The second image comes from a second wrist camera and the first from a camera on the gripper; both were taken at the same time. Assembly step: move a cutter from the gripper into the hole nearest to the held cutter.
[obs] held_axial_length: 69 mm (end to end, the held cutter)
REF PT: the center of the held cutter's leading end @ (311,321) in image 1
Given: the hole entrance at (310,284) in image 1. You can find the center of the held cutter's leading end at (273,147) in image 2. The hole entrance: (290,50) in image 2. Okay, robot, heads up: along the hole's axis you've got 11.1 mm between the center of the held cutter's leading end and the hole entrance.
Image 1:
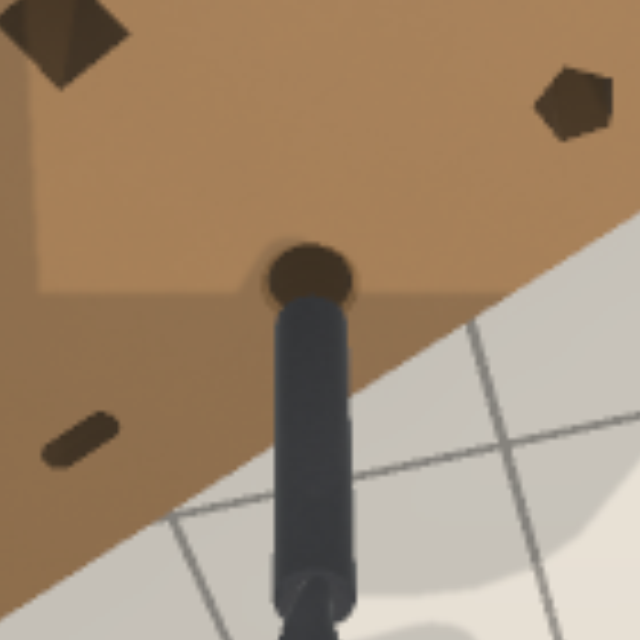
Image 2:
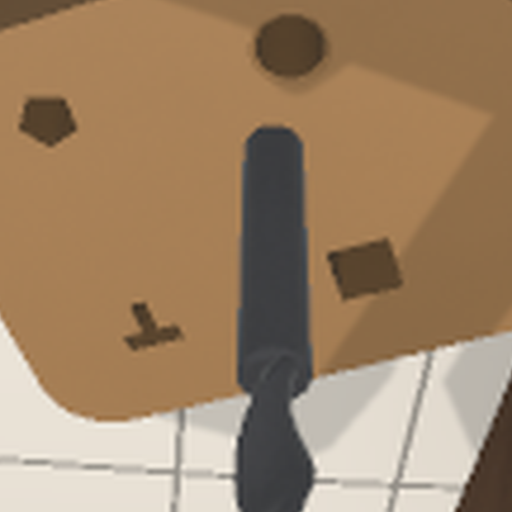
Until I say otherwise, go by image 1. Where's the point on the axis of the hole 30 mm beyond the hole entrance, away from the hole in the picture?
(308,533)
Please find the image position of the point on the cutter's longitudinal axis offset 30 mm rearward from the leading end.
(314,596)
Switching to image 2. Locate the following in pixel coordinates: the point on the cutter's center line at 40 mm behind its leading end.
(274,475)
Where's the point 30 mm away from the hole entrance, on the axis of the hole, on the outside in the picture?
(300,234)
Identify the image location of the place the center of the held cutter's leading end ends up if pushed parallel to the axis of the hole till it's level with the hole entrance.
(271,86)
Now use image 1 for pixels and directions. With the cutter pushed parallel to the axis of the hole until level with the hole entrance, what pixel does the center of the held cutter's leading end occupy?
(311,237)
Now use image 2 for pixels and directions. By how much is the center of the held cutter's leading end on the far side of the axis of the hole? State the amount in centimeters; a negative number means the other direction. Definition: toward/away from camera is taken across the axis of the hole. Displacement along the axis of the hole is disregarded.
0.40
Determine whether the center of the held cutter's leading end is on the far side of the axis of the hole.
Yes
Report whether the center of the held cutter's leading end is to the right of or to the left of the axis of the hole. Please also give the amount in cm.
Left, 0.20 cm
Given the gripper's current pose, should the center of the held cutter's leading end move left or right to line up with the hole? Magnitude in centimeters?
Right, 0.20 cm
